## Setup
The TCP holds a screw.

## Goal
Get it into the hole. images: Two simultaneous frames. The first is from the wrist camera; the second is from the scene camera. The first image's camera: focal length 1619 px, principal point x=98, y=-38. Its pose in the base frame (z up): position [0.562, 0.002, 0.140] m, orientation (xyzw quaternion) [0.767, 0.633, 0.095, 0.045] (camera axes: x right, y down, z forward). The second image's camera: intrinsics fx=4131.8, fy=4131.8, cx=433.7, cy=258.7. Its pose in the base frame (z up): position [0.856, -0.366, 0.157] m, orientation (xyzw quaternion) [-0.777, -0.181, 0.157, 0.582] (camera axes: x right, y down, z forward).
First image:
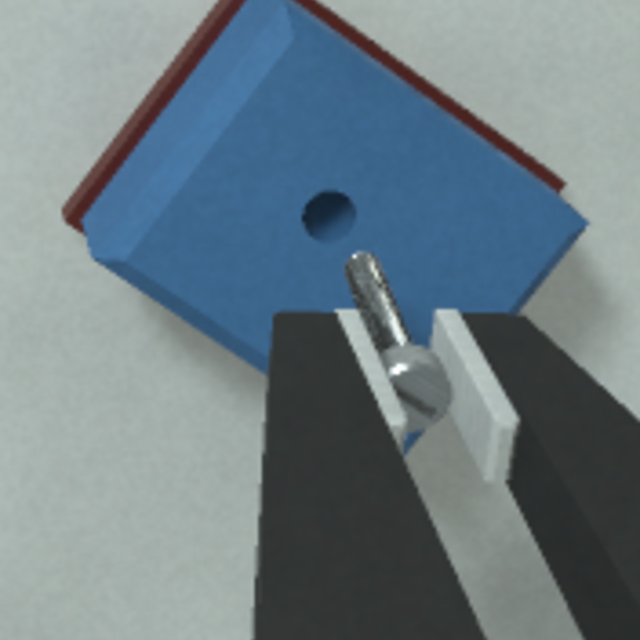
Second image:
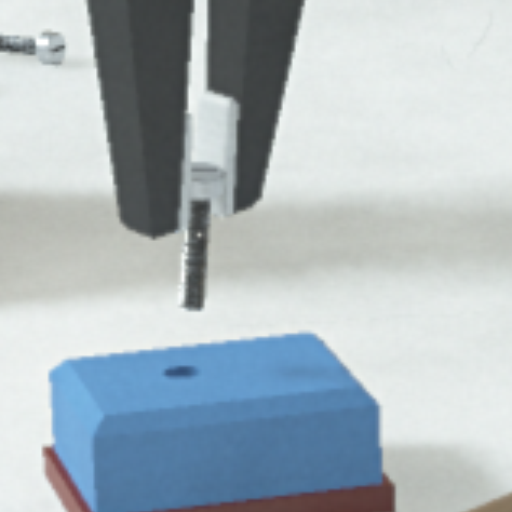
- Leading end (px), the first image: x=362, y=267
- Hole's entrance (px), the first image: x=329, y=216
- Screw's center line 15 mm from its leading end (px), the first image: x=405, y=382
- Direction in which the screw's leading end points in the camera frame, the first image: [-0.05, -0.36, 0.93]
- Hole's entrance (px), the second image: x=182, y=372
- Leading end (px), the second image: x=192, y=306
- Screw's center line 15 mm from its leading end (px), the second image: x=199, y=187
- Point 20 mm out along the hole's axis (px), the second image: x=173, y=205
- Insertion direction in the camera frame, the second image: [0.03, 0.96, 0.27]
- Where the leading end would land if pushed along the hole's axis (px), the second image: x=195, y=372
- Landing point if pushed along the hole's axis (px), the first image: x=338, y=231

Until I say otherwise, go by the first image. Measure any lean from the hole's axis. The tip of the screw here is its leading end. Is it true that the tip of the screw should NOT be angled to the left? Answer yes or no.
no

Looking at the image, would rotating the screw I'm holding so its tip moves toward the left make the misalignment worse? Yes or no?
No

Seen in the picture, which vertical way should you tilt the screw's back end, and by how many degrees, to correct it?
Up, 10°

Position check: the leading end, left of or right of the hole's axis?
Right

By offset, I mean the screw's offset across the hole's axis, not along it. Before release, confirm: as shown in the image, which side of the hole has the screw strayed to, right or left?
Right

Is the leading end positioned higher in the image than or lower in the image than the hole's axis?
Lower
